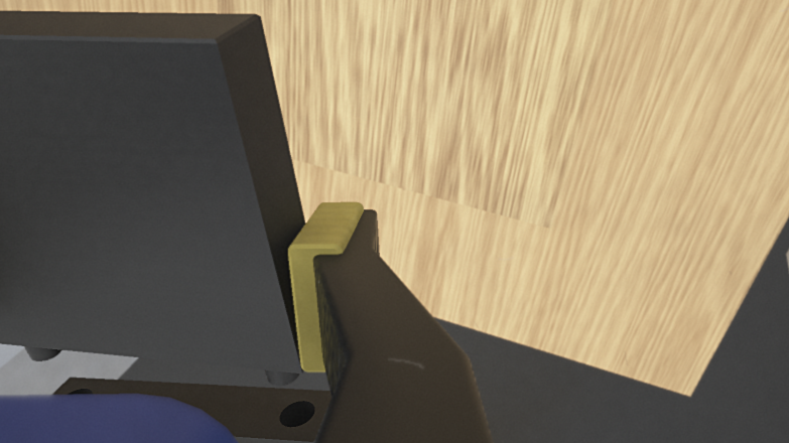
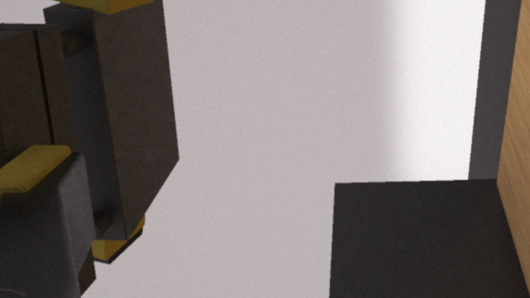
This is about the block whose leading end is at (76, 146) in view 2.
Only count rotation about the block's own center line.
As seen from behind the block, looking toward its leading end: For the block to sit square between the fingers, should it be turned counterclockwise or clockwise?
Counterclockwise
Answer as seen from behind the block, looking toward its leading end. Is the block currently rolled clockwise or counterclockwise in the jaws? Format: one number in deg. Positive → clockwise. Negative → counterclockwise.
9.8
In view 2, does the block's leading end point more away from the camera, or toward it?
Toward
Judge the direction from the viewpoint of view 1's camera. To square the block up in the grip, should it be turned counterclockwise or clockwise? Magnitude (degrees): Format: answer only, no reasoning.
9.8° counterclockwise
